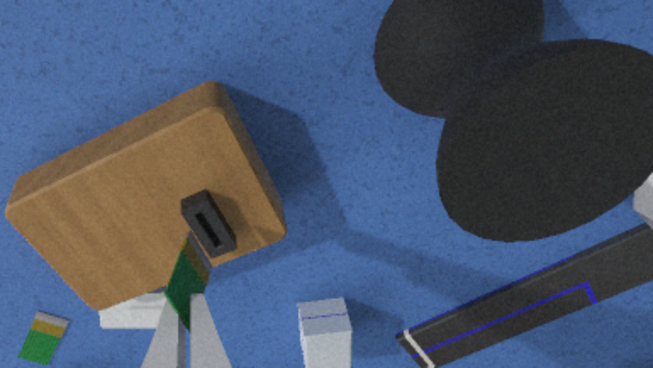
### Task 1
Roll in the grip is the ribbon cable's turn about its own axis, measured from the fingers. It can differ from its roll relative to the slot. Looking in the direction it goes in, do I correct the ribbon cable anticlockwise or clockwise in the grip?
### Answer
clockwise

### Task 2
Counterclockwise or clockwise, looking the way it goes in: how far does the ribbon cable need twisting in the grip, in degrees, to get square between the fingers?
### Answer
clockwise, 19 degrees

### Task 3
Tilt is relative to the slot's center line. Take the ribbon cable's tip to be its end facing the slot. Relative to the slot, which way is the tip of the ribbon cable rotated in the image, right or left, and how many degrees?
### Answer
Right, 10 degrees

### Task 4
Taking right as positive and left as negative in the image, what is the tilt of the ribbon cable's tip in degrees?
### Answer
10°

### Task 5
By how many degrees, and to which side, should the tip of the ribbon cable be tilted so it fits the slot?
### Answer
10° to the left

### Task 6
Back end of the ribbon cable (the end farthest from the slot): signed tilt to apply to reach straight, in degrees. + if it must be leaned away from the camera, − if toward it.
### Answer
10°

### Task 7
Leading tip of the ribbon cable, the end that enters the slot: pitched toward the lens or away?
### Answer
Away

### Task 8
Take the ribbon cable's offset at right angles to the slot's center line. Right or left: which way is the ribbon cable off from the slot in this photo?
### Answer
It's off to the left.

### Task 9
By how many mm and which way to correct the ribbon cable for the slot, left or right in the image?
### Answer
2.6 mm right

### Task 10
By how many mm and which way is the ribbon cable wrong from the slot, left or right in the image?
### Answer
2.6 mm left

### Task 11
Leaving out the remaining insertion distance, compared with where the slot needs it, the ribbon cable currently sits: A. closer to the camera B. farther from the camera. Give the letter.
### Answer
A

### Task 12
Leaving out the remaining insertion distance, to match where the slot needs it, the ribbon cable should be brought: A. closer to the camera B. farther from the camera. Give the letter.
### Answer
B

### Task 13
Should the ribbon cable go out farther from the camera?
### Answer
Yes
